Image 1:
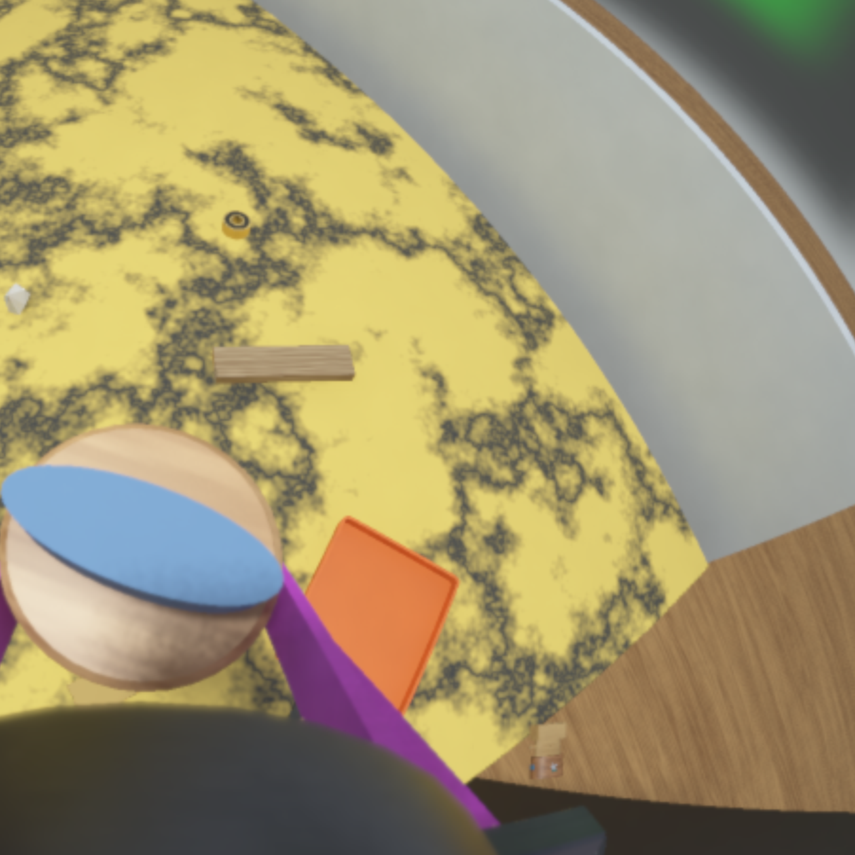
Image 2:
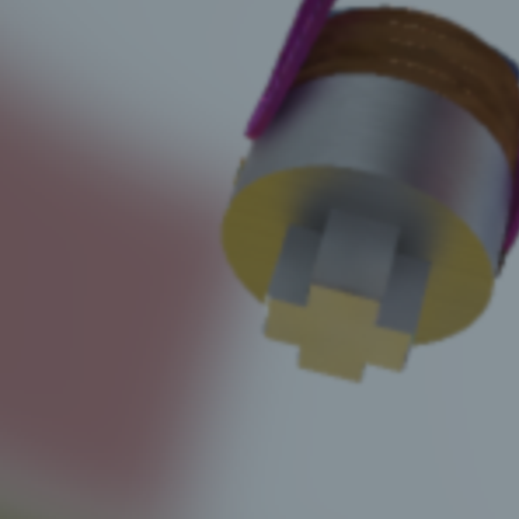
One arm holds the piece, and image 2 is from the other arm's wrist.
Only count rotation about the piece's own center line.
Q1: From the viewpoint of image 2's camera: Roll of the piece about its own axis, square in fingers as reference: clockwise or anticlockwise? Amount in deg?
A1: anticlockwise, 20 deg
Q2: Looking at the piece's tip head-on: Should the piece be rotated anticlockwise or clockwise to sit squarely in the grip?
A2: clockwise
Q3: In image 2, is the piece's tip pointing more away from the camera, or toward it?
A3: toward
